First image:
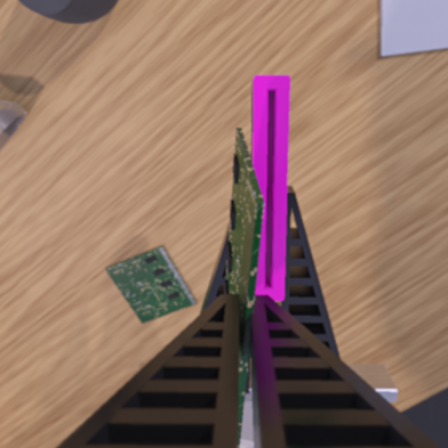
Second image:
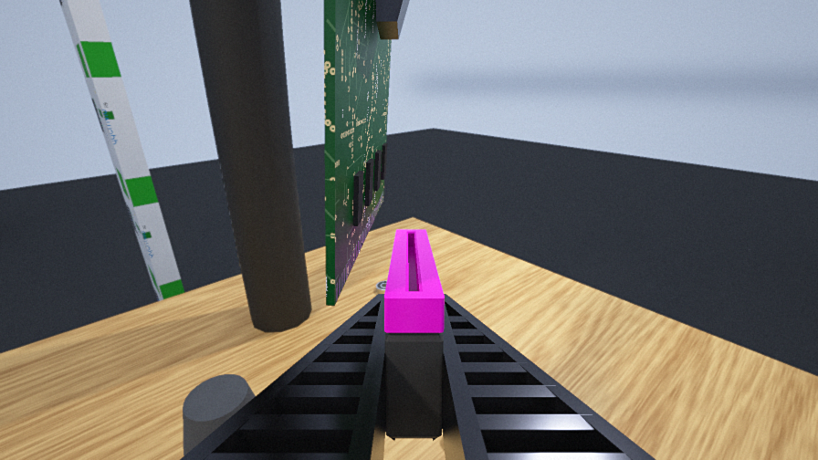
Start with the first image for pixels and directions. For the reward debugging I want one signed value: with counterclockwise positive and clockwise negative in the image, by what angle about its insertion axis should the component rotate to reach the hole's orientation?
3.5°
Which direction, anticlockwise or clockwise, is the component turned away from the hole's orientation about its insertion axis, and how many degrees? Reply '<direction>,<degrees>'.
clockwise,3.5
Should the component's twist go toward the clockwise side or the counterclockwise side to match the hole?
counterclockwise
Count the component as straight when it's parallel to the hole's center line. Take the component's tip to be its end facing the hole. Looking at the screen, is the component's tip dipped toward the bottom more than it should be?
No
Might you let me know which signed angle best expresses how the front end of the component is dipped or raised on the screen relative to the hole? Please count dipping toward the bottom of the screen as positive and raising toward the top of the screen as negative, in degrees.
-11.2°
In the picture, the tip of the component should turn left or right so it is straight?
right
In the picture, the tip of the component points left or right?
left
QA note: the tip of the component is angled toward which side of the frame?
Left
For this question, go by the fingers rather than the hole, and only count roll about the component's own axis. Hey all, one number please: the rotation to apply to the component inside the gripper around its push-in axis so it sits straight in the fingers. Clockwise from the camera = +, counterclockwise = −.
-3.9°
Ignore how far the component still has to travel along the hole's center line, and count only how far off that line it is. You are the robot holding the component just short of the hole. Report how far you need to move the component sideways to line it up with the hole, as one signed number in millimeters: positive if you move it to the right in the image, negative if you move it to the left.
+12.9 mm
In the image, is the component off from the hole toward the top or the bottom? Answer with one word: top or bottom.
bottom
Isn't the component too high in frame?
No
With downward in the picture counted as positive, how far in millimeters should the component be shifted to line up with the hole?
-10.2 mm
